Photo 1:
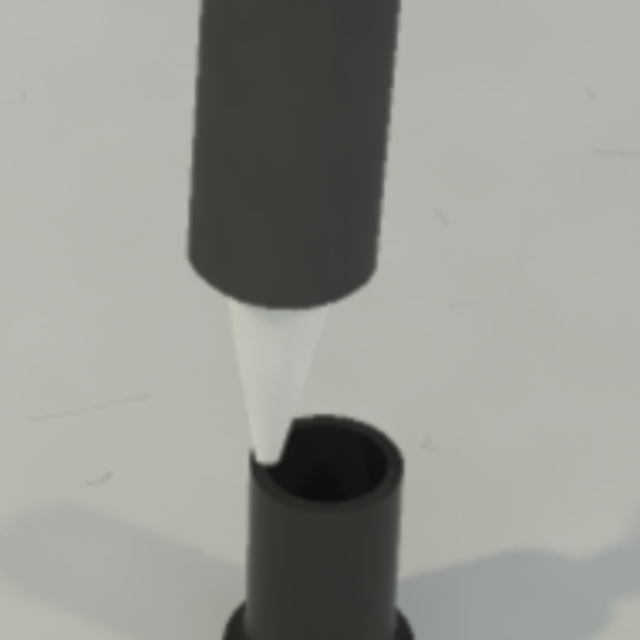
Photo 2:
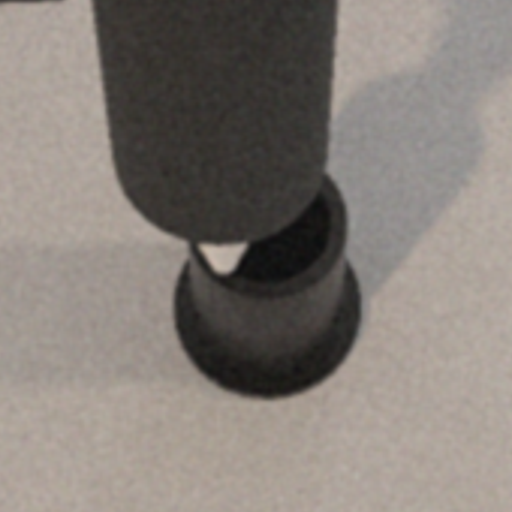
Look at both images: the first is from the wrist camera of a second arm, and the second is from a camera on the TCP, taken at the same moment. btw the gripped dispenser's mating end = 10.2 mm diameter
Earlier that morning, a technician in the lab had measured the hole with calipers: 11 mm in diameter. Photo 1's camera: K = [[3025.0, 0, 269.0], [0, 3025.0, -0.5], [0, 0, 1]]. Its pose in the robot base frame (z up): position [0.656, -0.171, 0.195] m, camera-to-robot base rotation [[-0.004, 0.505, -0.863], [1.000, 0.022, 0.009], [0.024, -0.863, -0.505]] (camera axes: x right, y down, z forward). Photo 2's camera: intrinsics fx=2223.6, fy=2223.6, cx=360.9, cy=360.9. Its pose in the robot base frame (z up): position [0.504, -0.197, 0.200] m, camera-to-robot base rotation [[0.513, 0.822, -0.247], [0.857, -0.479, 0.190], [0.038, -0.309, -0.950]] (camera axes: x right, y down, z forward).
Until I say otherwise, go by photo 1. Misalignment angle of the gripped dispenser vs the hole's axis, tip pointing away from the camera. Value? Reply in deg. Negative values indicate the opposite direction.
-3
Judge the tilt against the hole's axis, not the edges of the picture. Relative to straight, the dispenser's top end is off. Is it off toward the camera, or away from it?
away
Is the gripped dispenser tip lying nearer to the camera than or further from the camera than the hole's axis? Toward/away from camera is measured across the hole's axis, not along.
Nearer
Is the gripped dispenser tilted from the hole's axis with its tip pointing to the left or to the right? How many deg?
2 degrees left
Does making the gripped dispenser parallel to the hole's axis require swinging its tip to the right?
Yes
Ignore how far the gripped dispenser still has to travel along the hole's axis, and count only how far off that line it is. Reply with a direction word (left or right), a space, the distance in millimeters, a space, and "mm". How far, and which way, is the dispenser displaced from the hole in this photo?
left 5.3 mm
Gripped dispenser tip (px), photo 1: (267, 456)
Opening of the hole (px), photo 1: (326, 463)
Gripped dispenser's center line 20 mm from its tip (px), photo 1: (281, 265)
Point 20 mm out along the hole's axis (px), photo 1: (334, 280)
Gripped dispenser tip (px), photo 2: (223, 261)
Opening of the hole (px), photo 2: (267, 222)
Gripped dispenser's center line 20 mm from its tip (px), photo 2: (220, 154)
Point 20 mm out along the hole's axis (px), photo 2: (266, 127)
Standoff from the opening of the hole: 2.2 mm
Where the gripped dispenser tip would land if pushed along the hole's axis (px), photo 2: (224, 270)
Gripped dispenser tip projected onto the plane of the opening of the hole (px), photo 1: (266, 476)
